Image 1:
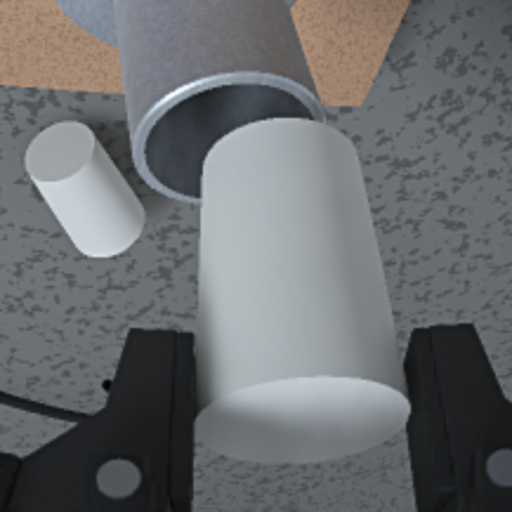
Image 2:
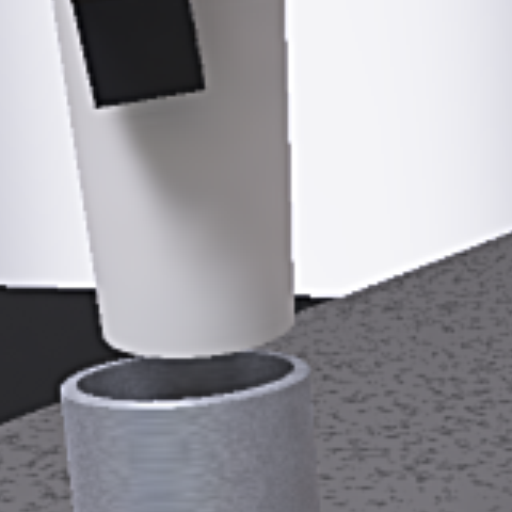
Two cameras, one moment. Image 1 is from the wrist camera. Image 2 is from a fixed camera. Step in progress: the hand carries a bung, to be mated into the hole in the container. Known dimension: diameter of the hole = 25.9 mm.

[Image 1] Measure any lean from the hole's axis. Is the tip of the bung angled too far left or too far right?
Too far right
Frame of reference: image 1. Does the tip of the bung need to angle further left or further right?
Further left
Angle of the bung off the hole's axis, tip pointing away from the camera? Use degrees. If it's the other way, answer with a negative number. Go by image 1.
+2
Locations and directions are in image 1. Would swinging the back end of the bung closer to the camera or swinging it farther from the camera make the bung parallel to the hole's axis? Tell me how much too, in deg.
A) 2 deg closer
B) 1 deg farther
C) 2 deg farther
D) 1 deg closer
C
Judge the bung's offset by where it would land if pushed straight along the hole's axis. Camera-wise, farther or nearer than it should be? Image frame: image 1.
Farther
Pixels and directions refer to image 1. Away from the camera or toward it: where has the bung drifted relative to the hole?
Away from it
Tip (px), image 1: [281, 170]
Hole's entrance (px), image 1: [230, 145]
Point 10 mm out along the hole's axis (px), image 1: [242, 196]
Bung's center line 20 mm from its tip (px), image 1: [291, 283]
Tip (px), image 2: [199, 325]
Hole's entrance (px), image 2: [185, 374]
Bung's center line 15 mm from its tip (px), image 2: [188, 205]
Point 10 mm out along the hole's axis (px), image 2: [178, 291]
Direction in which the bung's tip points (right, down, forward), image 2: [0.05, 0.93, 0.37]
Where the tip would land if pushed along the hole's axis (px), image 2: [202, 361]
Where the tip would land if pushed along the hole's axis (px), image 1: [274, 148]
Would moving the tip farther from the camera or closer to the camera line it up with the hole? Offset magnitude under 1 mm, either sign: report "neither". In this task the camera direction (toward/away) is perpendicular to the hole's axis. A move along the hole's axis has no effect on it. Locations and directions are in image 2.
Closer
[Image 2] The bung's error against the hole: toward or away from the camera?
Away
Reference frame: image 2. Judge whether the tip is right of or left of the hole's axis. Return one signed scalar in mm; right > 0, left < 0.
+2.2
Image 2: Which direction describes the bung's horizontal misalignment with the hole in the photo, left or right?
Right
